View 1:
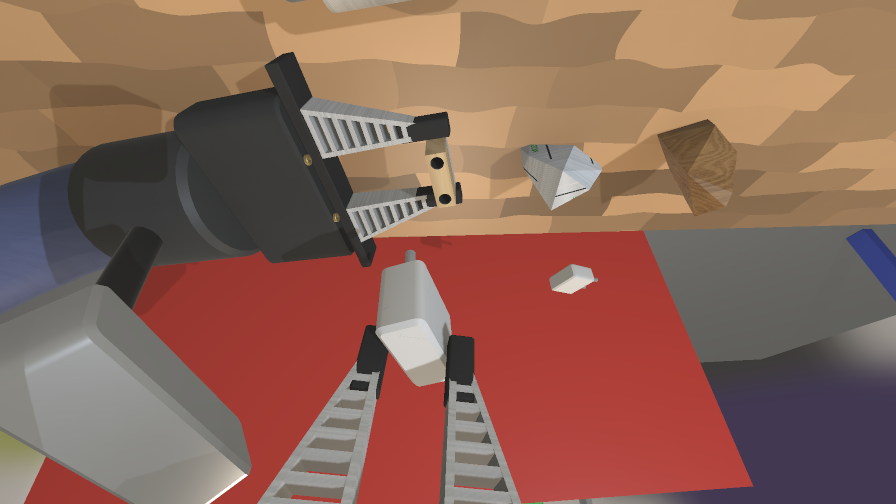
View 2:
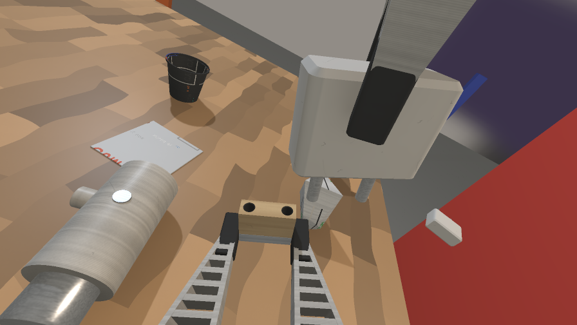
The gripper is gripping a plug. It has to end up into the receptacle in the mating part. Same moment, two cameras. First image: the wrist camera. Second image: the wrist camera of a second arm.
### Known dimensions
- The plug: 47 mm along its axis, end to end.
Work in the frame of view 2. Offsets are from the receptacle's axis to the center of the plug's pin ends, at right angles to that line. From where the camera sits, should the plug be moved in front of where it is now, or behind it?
behind
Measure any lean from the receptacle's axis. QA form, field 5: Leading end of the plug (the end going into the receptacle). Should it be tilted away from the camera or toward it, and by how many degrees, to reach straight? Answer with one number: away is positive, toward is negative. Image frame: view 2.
4°
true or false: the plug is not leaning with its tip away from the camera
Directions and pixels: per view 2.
true
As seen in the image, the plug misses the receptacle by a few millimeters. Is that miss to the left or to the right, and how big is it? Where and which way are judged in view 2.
To the right, 27 mm
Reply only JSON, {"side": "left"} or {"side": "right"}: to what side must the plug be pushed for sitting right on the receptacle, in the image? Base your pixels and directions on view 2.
{"side": "left"}
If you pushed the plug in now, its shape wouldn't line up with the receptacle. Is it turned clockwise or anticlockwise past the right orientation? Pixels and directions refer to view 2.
It's turned anticlockwise past it.
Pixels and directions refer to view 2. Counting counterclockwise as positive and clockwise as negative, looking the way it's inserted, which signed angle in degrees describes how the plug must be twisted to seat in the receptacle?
-6°
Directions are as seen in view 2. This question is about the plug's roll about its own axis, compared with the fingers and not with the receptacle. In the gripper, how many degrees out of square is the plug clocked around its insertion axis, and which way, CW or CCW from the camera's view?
24° CCW
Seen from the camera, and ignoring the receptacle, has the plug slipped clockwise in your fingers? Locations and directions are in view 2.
No
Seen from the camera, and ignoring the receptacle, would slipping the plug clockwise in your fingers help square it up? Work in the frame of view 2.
Yes
